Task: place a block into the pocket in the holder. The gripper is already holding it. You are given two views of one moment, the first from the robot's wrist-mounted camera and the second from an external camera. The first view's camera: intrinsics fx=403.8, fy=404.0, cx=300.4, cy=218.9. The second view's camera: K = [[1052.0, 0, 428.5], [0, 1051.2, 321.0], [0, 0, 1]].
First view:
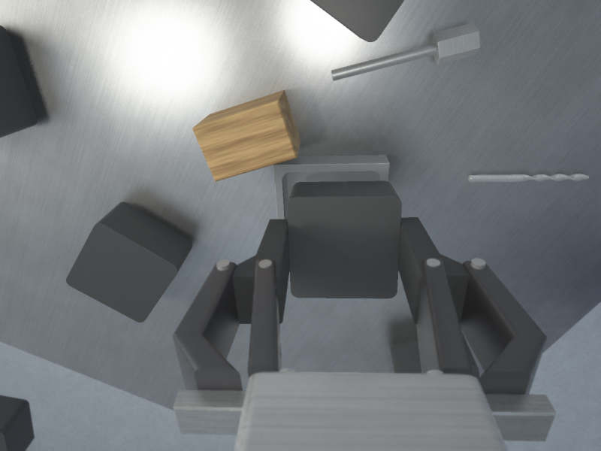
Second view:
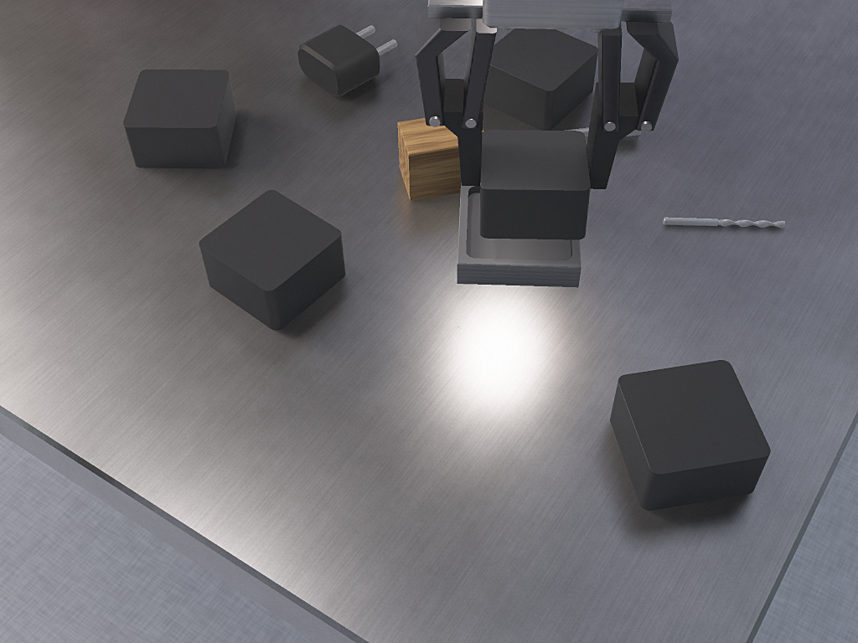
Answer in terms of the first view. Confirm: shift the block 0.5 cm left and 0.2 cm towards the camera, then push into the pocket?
Not yet. Tilt the block's tail end 7° away from the camera, pivoting on its leading end. Then make that move, and guide it straight in.
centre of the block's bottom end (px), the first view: [341, 228]
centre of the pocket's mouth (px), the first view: [331, 216]
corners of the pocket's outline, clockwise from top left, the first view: [281, 172], [381, 170], [376, 256], [286, 256]
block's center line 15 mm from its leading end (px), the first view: [342, 239]
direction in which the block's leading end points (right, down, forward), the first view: [0.07, -0.32, 0.94]
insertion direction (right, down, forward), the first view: [0.05, -0.44, 0.90]
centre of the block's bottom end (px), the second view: [531, 207]
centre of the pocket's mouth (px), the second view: [518, 222]
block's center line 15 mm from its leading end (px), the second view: [532, 181]
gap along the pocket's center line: 1.1 cm
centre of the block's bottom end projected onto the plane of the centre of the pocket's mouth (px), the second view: [529, 224]
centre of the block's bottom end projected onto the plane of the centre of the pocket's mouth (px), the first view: [341, 218]
